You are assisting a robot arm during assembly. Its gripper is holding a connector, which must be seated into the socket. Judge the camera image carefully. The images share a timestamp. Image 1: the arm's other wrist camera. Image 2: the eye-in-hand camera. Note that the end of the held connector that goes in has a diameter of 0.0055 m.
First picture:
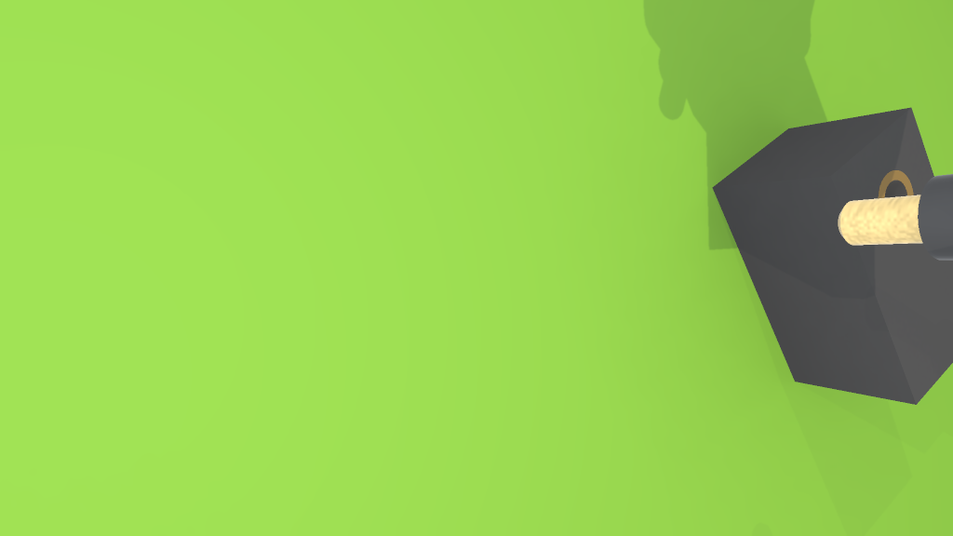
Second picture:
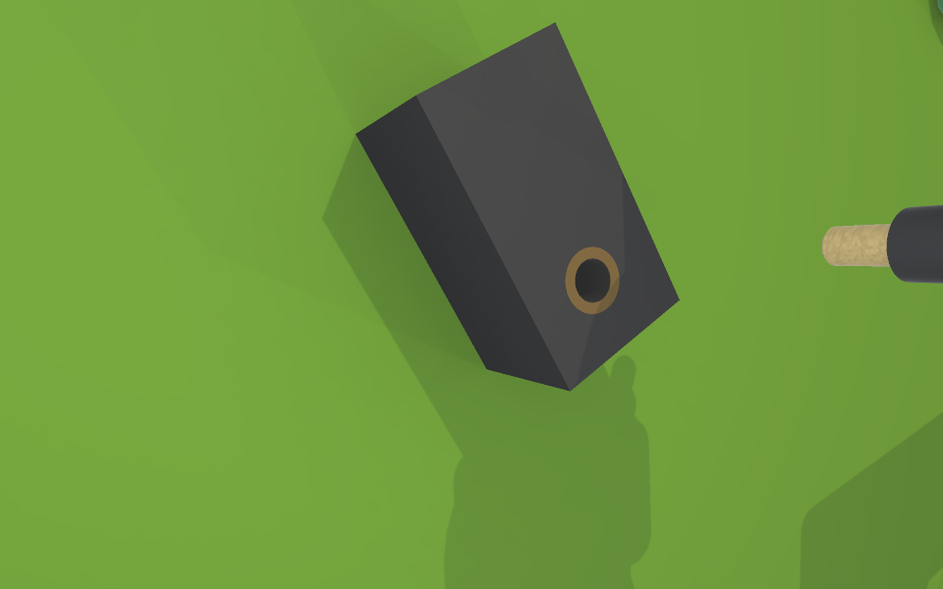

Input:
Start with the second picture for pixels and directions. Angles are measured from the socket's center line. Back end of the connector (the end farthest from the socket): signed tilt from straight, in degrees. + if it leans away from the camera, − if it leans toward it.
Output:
-3°
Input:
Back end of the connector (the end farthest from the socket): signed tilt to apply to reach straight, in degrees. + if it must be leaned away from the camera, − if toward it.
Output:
3°
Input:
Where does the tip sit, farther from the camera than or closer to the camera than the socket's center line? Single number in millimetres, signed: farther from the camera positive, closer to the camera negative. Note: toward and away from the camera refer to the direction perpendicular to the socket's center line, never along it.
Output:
31.3
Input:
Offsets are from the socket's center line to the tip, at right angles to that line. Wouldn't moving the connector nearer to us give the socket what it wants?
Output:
Yes
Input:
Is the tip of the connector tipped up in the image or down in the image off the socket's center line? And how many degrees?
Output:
1° up
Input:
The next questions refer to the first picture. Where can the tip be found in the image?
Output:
(847, 223)
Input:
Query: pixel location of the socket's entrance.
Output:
(896, 198)
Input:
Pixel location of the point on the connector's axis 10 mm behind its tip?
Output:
(931, 218)
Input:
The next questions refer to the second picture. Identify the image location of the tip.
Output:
(830, 246)
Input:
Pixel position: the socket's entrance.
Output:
(592, 280)
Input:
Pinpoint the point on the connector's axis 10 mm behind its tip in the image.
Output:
(902, 244)
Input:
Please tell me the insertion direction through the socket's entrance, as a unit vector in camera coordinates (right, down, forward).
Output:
[-0.46, -0.02, 0.89]
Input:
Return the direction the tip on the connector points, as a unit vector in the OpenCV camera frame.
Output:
[-0.42, -0.05, 0.91]
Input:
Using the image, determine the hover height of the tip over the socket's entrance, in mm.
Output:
13.4
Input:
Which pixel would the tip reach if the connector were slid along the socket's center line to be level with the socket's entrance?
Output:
(750, 249)
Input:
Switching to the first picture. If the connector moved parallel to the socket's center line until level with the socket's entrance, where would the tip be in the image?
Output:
(759, 226)
